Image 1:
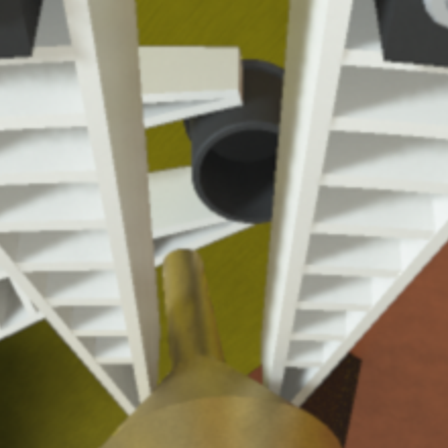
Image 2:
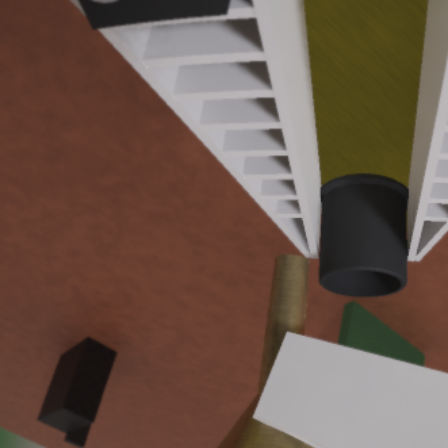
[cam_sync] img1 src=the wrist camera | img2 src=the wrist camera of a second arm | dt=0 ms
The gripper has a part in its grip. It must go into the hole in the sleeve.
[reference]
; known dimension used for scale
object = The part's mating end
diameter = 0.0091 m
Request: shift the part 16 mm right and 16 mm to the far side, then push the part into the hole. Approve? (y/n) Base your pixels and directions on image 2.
No. Tilt the part's rear end 2.6 deg right and 5.1 deg to the near side, pivoting on its leading end. Then make that move, and push it straight in.
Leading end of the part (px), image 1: [182, 263]
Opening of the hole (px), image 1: [253, 175]
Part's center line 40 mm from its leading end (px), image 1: [206, 422]
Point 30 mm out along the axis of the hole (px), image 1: [264, 280]
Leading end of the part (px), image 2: [292, 259]
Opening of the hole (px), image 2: [362, 284]
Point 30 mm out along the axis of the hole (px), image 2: [359, 408]
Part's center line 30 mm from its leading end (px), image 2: [278, 398]
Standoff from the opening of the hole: 1 mm
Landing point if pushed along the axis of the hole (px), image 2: [292, 257]
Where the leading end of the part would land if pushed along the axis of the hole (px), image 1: [182, 261]

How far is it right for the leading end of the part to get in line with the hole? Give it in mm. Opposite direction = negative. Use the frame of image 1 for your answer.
13

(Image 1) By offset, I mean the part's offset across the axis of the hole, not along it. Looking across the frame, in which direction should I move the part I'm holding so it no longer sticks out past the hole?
To the right.
